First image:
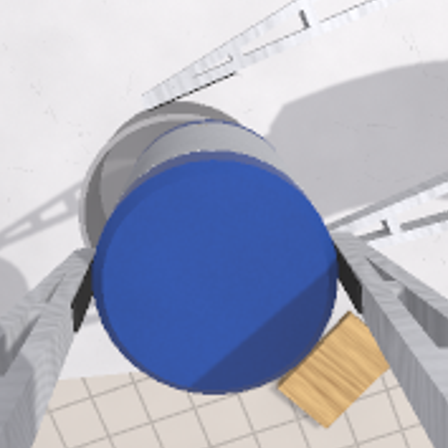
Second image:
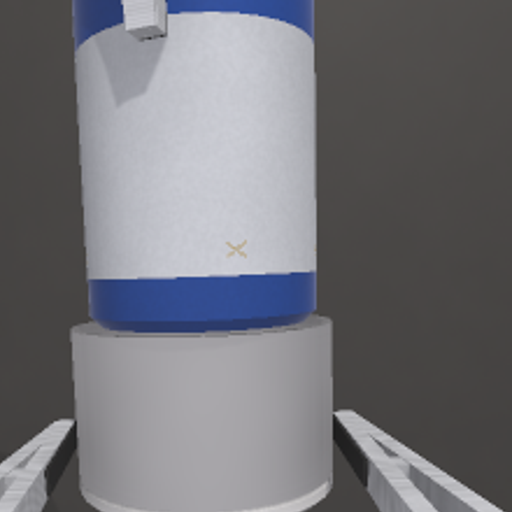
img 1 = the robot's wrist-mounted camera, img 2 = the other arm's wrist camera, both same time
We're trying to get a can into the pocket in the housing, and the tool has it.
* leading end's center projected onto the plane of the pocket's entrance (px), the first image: (209, 199)
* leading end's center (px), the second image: (202, 321)
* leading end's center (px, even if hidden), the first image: (209, 200)
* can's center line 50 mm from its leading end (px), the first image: (214, 268)
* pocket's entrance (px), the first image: (179, 214)
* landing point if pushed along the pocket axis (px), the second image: (203, 326)
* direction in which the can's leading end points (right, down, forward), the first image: [0.00, -0.17, 0.99]
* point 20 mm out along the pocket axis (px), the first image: (177, 237)
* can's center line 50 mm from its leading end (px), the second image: (193, 39)
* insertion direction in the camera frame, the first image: [0.00, -0.17, 0.99]
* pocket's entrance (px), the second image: (200, 322)
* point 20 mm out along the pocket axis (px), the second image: (197, 221)
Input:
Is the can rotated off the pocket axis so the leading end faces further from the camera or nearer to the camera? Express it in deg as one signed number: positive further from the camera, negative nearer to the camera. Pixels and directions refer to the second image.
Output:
0
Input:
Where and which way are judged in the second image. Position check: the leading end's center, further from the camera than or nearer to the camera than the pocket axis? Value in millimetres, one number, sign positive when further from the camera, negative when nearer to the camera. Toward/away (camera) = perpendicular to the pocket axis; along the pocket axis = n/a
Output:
-8.5
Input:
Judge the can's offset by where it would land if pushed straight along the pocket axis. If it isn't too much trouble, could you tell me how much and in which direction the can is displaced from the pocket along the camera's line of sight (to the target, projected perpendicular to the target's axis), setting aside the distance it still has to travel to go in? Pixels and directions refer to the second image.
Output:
8.5 mm toward the camera
